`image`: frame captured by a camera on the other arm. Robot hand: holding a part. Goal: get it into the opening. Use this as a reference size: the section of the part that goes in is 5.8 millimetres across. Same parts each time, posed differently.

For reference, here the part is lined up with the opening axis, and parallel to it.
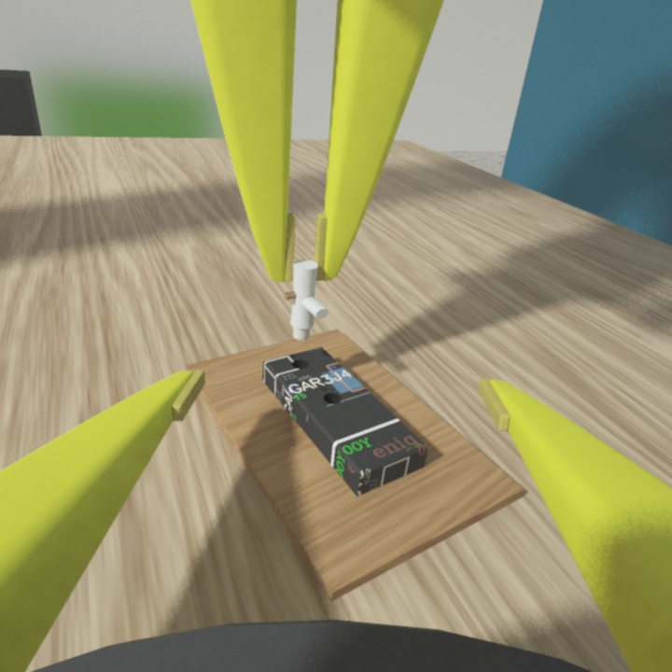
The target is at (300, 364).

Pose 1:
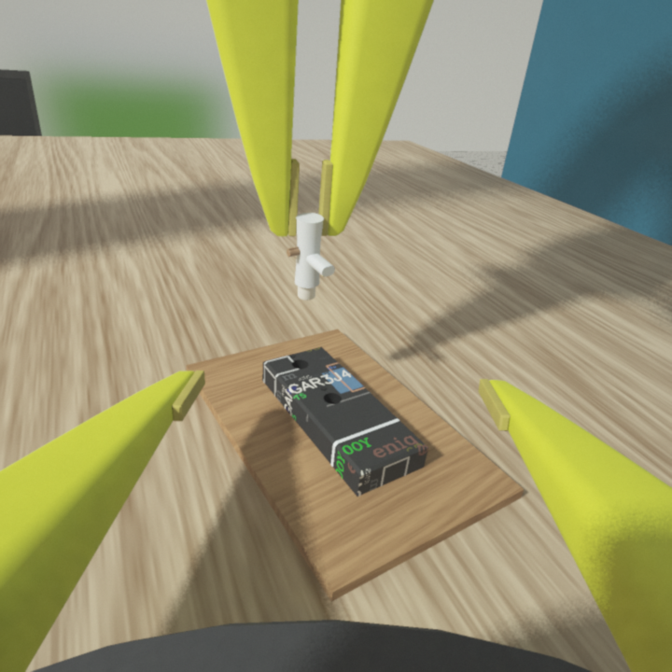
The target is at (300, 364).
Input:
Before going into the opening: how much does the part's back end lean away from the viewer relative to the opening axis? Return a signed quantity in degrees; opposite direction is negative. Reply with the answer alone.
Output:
-4.1
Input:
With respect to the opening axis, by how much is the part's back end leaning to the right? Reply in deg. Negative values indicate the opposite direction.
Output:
-0.8

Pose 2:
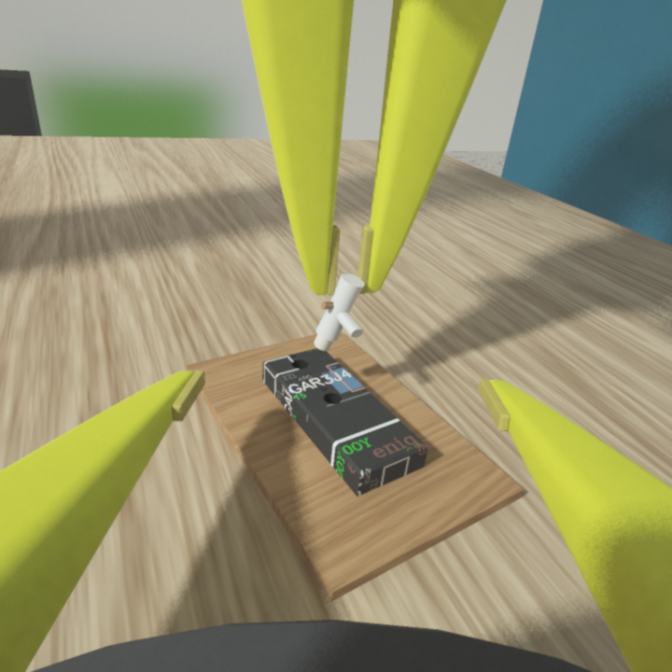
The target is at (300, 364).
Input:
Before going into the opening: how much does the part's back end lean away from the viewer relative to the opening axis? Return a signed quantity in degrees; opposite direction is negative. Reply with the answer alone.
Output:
-1.8
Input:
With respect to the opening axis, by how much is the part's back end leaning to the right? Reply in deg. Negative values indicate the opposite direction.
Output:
+17.5
